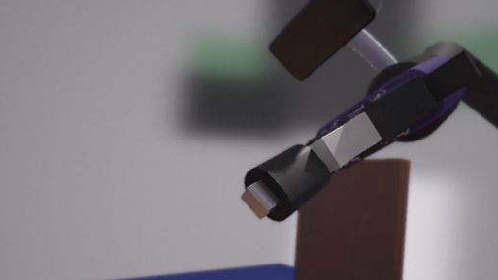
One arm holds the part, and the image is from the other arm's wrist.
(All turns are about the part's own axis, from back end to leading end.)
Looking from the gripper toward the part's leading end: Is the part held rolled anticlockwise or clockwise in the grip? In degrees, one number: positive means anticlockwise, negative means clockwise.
-14
